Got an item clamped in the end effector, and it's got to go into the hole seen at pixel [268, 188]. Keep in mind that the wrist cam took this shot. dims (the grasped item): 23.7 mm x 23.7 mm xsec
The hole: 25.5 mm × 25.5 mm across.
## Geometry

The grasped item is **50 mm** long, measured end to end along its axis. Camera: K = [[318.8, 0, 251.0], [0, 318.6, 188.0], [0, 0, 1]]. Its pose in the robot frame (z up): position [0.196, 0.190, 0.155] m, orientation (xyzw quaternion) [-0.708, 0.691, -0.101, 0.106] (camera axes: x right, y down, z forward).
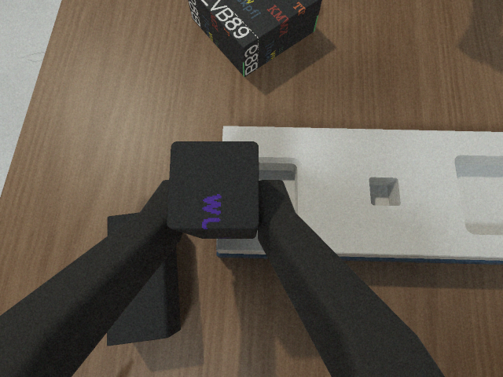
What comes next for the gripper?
Swing the item's back end 5 deg toward the top of the picture, pivoting on its tip. Move the item 17.5 mm to the right and 10.2 mm toward the top of the picture. Then guide it straight in.
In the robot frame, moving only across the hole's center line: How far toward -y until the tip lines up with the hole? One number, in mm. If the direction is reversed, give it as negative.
17.2
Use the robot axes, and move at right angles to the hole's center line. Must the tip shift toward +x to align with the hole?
Yes
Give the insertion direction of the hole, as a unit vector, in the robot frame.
[0.00, 0.00, -1.00]
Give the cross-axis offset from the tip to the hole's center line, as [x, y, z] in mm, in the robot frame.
[10.7, -17.2, 0.0]
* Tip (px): (227, 210)
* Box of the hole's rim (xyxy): [238, 160, 298, 218]
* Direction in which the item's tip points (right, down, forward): [0.00, 0.20, 0.98]
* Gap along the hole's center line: 3.1 mm
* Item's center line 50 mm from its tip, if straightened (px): (213, 167)
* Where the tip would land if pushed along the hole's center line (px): (228, 211)
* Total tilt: 5 deg
